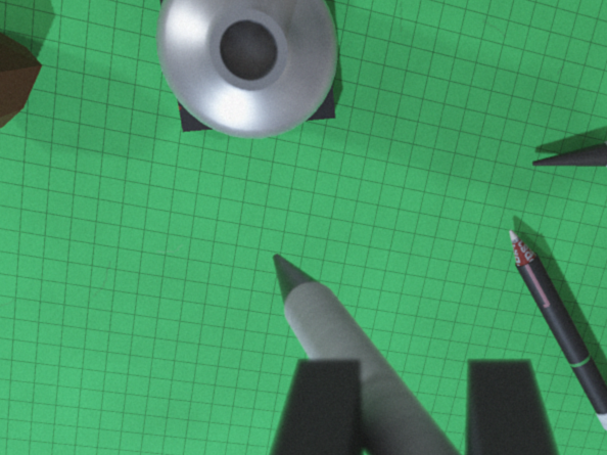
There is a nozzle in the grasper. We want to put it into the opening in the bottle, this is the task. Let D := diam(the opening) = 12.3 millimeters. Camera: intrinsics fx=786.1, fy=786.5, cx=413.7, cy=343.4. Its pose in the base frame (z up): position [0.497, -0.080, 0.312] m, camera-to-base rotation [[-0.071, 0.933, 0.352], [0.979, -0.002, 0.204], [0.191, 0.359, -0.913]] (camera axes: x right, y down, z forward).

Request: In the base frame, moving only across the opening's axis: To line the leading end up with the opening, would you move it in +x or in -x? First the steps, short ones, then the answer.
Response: Move right ≈ -2.8 mm, along [-0.07, 1.00, 0.00]
Move down in the image ≈ -43.7 mm, along [1.00, 0.07, 0.00]
x: -2.8 × -0.07 + -43.7 × 1.0 = -43.5 mm
Final answer: -x

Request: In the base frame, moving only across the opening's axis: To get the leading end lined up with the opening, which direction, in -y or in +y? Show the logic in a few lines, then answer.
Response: Move right ≈ -2.8 mm, along [-0.07, 1.00, 0.00]
Move down in the image ≈ -43.7 mm, along [1.00, 0.07, 0.00]
y: -2.8 × 1.0 + -43.7 × 0.07 = -5.9 mm
Final answer: -y

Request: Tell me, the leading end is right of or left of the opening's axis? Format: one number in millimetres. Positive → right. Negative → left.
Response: +2.8

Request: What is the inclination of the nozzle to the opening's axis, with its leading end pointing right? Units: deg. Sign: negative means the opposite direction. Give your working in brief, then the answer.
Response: Leading end at [276, 257]
50 mm back along its center line: [337, 345]
If it were straight, that would be at [286, 334]
The difference has a component of 50.6 px right
At about 5.93 px/mm, that's 50.6 / 5.93 = 8.5 mm
Its tail end leans asin(8.5 / 50) = 10° that way, so its leading end points left
Final answer: -10

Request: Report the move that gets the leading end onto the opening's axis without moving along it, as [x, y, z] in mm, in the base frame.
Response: [-43.4, -6.0, 0.0]

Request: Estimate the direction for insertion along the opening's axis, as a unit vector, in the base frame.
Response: [0.00, 0.00, -1.00]

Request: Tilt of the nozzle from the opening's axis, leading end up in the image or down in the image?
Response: Up

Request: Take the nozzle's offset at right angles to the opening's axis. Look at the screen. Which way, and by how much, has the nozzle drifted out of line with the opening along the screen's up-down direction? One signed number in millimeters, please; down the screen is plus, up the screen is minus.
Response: +43.7 mm

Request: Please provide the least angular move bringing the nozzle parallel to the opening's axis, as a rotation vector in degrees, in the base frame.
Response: [10, -3, 0]

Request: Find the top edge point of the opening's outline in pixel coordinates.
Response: [246, 19]

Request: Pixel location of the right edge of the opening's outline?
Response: [278, 50]

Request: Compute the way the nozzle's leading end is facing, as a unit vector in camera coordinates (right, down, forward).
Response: [-0.36, -0.39, 0.85]

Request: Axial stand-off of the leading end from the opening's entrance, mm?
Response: Hard to tell from nearly end-on: about 0 to 19 mm. A look from the side would help.

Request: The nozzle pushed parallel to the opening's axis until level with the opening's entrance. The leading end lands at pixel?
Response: [275, 250]
